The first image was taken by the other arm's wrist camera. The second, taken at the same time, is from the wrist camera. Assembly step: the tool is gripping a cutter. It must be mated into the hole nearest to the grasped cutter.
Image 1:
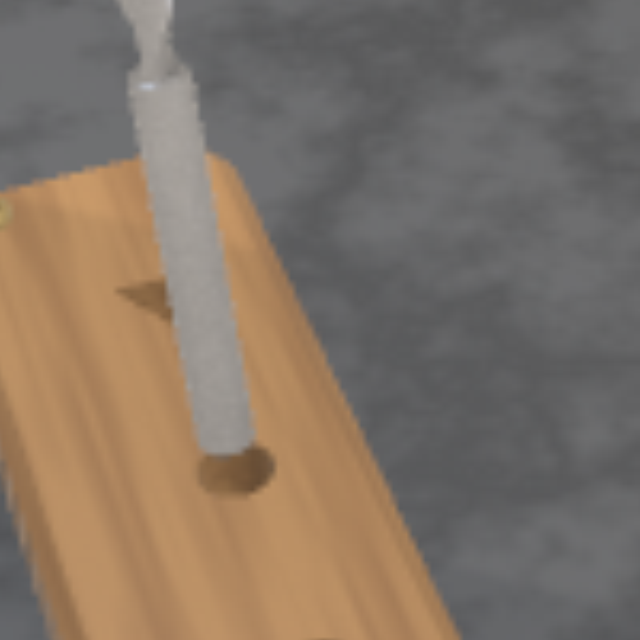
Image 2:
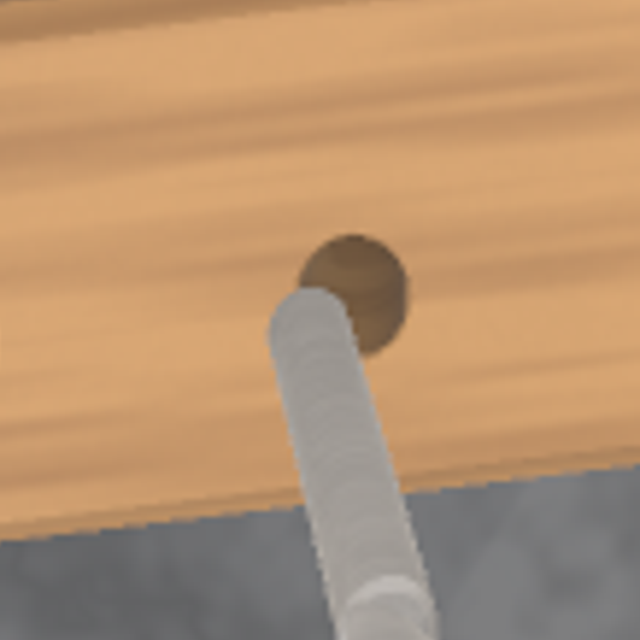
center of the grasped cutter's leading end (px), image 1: (227,443)
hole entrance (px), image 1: (235,468)
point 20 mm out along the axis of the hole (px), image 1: (201,279)
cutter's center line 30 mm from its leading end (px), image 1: (164,102)
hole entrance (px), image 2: (353,297)
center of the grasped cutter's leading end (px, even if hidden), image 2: (307,329)
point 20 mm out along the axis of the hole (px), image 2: (342,464)
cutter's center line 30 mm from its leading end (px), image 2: (382,607)
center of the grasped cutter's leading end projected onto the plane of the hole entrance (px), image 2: (311,290)
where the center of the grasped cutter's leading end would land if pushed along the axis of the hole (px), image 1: (235,488)
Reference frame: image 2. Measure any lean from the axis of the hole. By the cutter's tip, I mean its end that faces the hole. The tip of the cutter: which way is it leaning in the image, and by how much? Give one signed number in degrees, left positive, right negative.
9°
